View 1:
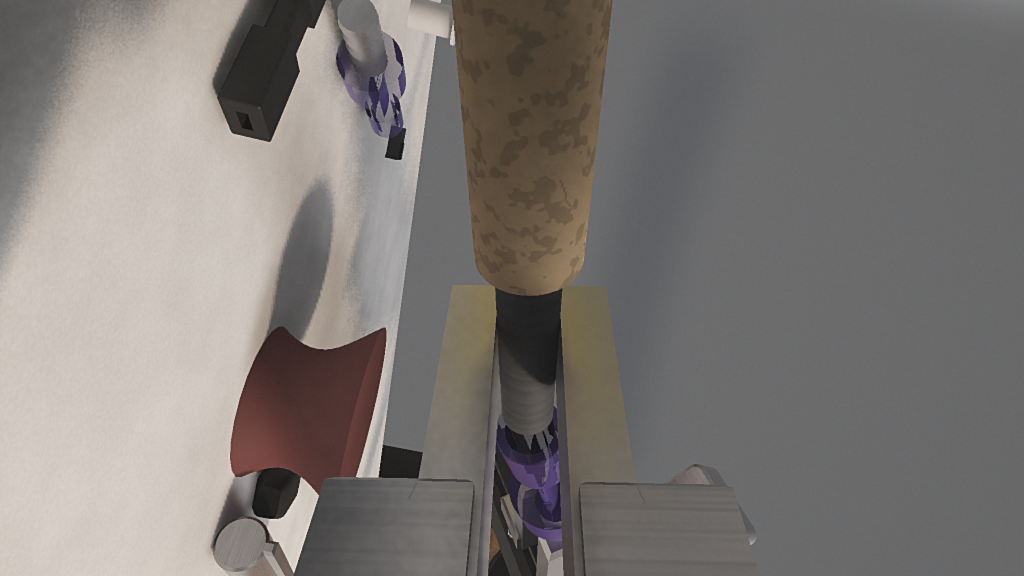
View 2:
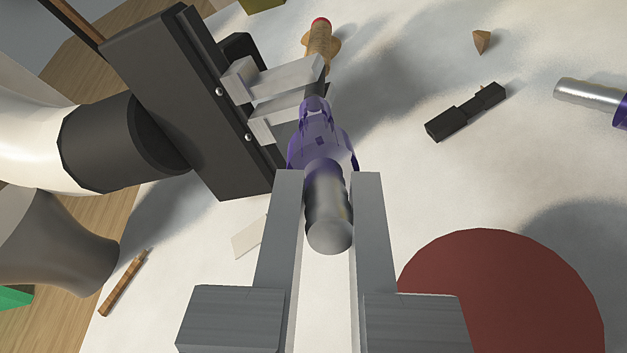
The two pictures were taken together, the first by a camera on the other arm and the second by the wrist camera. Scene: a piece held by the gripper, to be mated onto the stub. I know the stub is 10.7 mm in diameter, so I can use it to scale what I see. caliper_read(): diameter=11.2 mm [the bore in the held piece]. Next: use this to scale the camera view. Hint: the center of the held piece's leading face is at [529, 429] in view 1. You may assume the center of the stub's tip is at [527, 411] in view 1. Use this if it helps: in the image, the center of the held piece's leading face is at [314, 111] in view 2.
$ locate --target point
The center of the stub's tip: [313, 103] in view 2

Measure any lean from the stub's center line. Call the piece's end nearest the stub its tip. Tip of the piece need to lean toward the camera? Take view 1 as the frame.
No

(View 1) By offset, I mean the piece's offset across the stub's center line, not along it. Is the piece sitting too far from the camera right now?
Yes

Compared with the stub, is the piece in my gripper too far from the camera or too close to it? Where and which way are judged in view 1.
It's too far from the camera.

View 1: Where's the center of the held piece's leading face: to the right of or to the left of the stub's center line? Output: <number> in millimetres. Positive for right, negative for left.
0.5
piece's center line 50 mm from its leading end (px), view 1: [550, 486]
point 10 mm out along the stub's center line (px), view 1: [527, 434]
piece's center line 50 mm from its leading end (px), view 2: [320, 154]
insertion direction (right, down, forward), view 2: [0.05, -0.63, 0.77]
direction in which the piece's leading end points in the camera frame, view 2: [-0.04, -0.48, 0.88]
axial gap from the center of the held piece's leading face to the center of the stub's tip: 10.5 mm
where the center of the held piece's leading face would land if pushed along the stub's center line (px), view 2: [315, 101]
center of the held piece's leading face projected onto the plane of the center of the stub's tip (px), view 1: [529, 405]

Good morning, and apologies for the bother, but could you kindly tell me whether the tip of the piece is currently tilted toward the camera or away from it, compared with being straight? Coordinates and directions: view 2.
Away

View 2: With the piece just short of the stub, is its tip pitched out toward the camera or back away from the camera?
Back away from the camera
